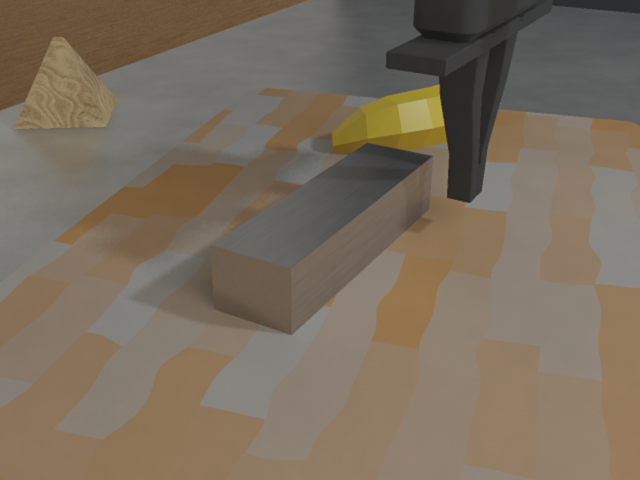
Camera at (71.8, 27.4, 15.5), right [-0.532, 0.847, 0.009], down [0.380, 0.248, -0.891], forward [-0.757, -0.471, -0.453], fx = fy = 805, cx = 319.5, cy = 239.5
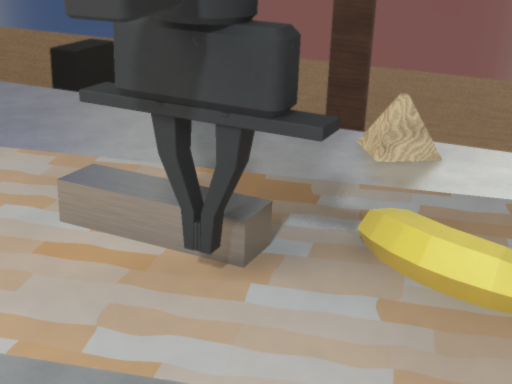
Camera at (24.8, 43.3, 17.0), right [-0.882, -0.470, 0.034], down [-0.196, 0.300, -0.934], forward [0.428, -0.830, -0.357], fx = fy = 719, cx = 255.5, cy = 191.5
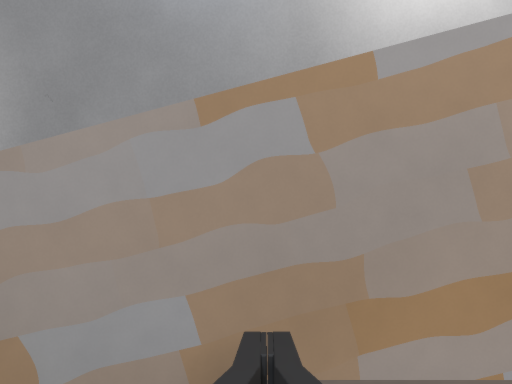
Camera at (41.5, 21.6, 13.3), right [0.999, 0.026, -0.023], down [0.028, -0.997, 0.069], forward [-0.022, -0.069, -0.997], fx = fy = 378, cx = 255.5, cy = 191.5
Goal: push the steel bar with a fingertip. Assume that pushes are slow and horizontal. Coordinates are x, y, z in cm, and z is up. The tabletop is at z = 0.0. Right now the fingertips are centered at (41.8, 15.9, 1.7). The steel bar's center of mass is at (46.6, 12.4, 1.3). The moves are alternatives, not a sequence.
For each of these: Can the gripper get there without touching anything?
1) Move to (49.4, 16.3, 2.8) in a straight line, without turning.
Yes.
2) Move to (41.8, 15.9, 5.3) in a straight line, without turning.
Yes.
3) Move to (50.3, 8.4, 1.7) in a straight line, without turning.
No.
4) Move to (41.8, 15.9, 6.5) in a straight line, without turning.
Yes.
